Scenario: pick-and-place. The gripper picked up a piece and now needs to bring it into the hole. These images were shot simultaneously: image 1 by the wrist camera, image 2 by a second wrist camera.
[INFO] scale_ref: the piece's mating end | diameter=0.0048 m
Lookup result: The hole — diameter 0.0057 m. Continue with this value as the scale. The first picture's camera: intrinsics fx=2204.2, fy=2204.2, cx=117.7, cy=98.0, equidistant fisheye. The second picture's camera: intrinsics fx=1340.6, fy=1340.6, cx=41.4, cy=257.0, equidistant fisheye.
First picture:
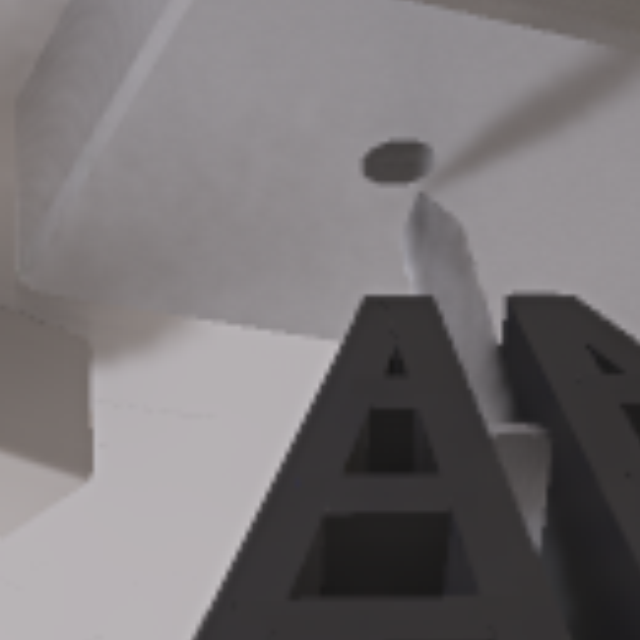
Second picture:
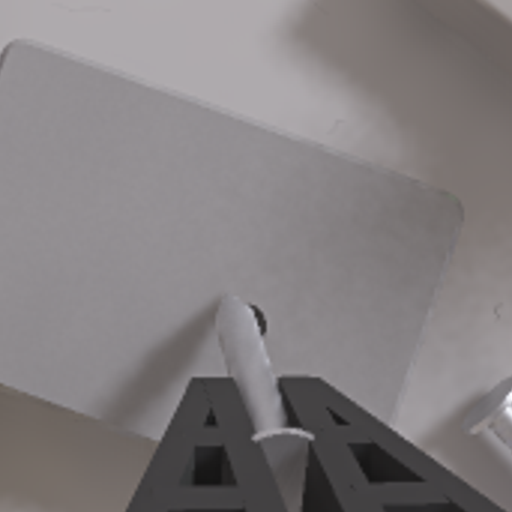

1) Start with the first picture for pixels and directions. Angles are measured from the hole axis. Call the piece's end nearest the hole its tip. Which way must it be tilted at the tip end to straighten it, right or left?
right
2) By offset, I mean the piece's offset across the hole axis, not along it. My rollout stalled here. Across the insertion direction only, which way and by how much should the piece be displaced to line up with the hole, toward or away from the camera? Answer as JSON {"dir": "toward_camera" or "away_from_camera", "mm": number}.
{"dir": "toward_camera", "mm": 4}
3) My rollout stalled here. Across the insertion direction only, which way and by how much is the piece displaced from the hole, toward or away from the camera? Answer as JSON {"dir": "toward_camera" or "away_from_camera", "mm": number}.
{"dir": "away_from_camera", "mm": 4}
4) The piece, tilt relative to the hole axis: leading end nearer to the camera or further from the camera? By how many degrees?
27.8° further
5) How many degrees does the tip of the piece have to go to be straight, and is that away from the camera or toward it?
27.8°, toward the camera
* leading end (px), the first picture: x=420, y=196
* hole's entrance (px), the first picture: x=398, y=162
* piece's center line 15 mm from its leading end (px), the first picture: x=446, y=291
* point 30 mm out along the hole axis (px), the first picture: x=447, y=520
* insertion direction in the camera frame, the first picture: [-0.04, -0.78, 0.62]
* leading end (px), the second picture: x=227, y=294
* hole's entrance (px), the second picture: x=243, y=326
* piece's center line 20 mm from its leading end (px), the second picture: x=249, y=371
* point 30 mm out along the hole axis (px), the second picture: x=276, y=319
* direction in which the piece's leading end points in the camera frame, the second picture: [0.00, -0.40, 0.92]
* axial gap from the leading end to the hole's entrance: 0 mm
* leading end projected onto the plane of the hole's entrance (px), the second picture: x=227, y=294
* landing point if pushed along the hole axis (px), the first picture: x=420, y=192
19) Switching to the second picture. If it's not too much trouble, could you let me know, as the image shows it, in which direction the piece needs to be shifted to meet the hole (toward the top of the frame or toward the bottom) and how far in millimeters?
Toward the bottom of the frame, 4 mm
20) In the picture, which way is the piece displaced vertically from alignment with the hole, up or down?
Up
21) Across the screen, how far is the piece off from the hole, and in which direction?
2 mm to the left
